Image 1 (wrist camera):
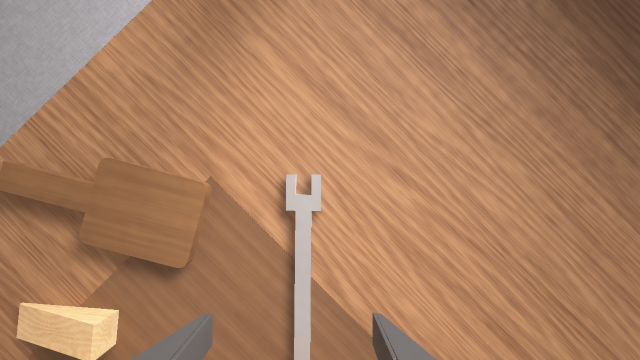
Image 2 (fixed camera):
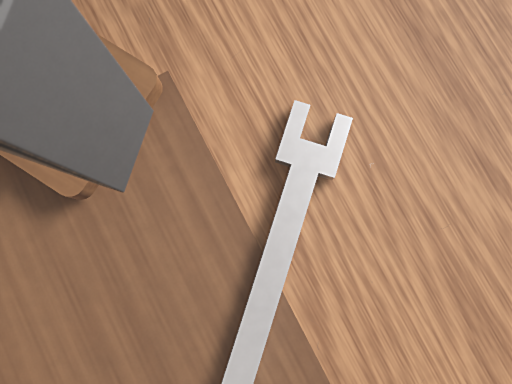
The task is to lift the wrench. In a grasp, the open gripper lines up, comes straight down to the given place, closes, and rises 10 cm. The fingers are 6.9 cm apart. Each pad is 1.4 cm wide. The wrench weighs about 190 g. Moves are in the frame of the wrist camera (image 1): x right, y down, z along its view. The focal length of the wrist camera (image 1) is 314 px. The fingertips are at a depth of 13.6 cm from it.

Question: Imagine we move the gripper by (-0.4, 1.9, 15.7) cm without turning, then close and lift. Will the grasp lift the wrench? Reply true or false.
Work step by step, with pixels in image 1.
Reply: Open fingertips: (265, 269) and (339, 269)
Their height above the table: 0.3 cm
Way in: clear.
The fingers overlap it by 0.5 cm from their tips.
Width at the pads: 1.4 cm
Once gripped, the pads press on it head-on.
Weight: about 190 g
Center of mass: (303, 259), 0.9 cm horizontally from the middle of where it's gripped
The pads can hold that.
Answer: true
